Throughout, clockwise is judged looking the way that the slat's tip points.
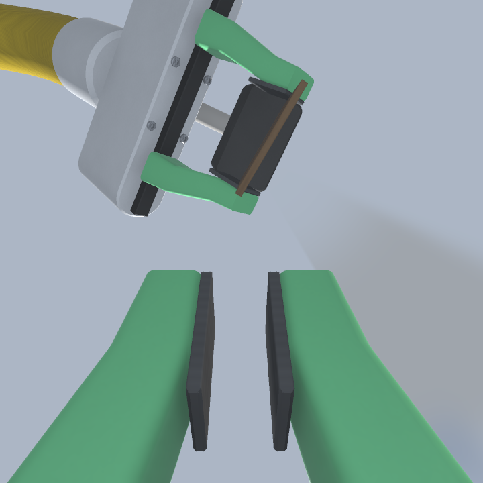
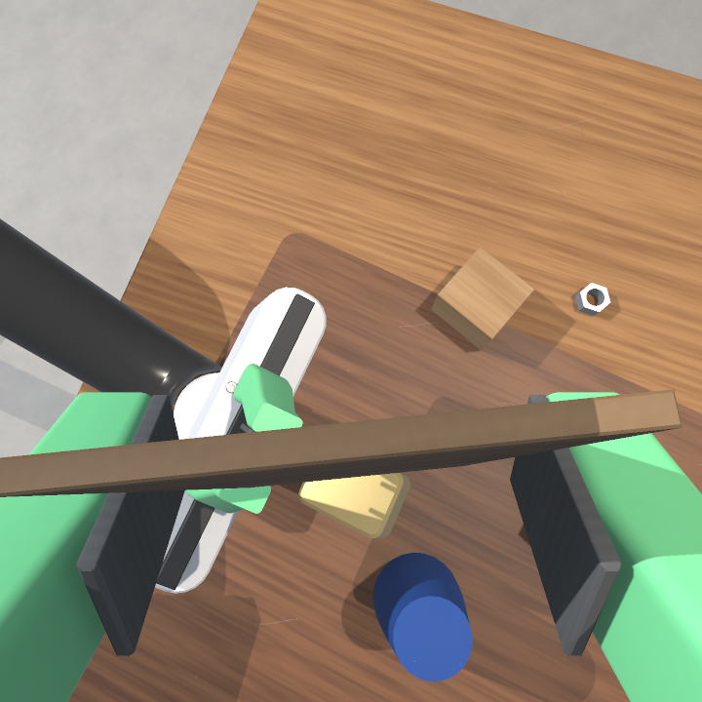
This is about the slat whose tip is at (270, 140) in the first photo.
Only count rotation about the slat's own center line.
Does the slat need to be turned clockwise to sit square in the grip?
yes
